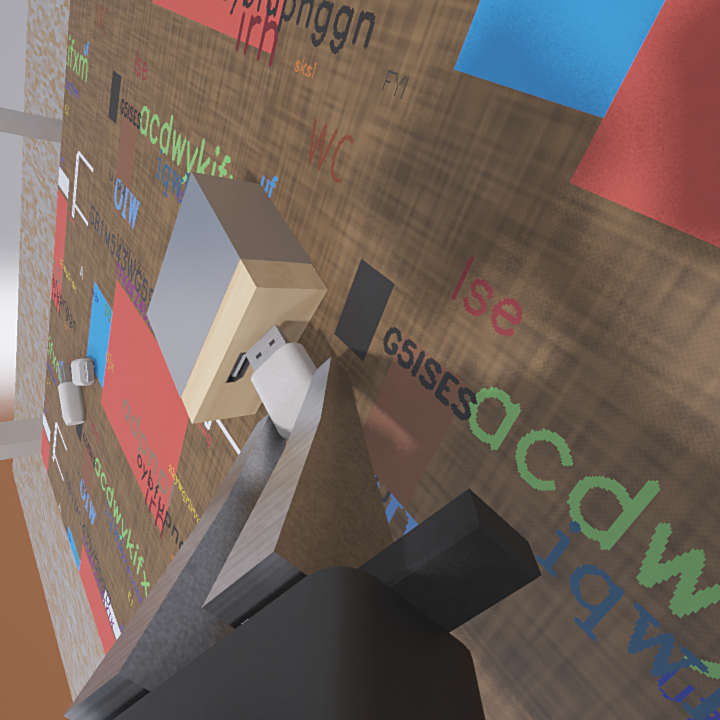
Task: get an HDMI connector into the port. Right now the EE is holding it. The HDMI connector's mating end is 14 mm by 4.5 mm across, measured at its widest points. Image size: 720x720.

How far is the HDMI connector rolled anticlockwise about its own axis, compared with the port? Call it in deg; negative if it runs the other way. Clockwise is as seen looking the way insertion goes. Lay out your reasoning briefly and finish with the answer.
Across its tip, its midline runs from (249, 354) to (279, 325)
Matched to the port, that would run from (256, 354) to (272, 325)
So it's rolled about 22° clockwise
Answer: -22
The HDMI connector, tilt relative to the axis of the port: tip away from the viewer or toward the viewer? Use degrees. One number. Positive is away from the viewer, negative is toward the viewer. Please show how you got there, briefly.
If it were straight, the HDMI connector would be seen about 56° from end-on
It's seen about 57° from end-on
Its rear end leans 57 - 56 = 1° away from the viewer, so its tip points toward the viewer
Answer: -1
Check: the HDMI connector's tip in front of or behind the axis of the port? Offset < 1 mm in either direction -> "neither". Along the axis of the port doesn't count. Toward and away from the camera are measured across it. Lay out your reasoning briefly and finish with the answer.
Tip at (264, 340), port at (240, 367)
Gap along the axis ≈ 1.7 mm
Pushed straight in, it lands at (262, 336)
Its miss has a component of 18.6 px toward the viewer
Scale that way ≈ 1.73 px/mm
Offset = 18.6 / 1.73 = 10.8 mm
Answer: in front
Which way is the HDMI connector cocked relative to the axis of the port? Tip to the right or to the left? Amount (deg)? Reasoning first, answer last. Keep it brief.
Tip at (264, 340)
20 mm back along its center line: (292, 390)
If it were straight, that would be at (290, 390)
The difference has a component of 1.3 px to the right
At about 3.41 px/mm, that's 1.3 / 3.41 = 0.4 mm
Its rear end leans asin(0.4 / 20) = 1° that way, so its tip points to the left
Answer: 1° left
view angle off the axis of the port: 57°
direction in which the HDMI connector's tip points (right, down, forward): [-0.50, -0.76, 0.43]
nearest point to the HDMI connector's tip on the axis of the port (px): (242, 371)
